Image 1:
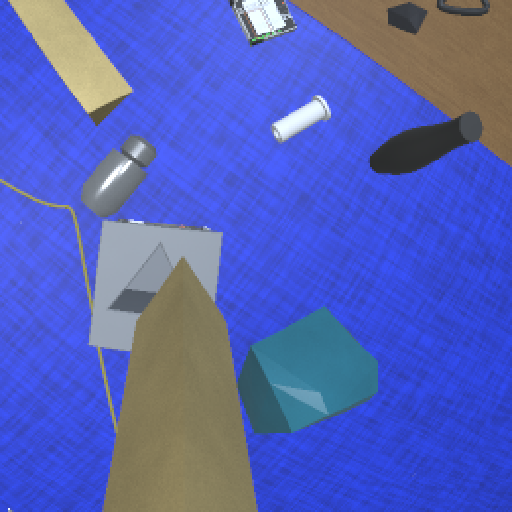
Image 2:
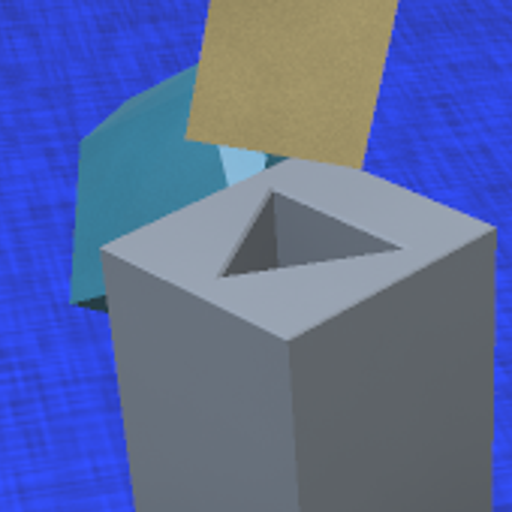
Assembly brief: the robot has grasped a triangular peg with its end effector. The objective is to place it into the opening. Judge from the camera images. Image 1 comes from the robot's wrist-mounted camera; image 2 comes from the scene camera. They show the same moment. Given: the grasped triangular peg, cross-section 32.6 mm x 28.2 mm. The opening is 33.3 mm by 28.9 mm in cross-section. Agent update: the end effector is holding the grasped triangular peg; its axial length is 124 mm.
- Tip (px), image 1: [182, 301]
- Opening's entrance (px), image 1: [155, 291]
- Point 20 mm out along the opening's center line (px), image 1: [153, 299]
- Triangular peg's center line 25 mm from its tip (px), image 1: [182, 340]
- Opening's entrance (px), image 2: [300, 235]
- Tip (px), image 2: [256, 141]
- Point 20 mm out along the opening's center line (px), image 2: [293, 128]
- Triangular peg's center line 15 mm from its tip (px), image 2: [273, 53]
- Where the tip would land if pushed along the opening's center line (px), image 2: [262, 217]
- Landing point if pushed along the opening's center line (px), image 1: [180, 295]
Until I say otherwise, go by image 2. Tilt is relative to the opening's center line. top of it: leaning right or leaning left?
right
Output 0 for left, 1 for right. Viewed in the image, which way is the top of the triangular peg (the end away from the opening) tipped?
1
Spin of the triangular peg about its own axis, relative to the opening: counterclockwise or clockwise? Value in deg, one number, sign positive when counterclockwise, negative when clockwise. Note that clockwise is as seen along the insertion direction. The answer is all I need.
+5
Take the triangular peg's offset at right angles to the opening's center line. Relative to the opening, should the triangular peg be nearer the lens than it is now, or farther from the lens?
Nearer
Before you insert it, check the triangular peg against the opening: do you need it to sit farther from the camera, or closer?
Closer
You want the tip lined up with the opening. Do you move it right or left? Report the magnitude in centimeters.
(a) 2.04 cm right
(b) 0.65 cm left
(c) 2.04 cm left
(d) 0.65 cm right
d
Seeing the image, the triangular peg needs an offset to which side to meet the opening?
The right
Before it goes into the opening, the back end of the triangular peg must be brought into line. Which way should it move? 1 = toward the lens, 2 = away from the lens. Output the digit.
1
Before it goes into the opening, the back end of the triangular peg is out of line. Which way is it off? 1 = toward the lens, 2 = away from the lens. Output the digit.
2
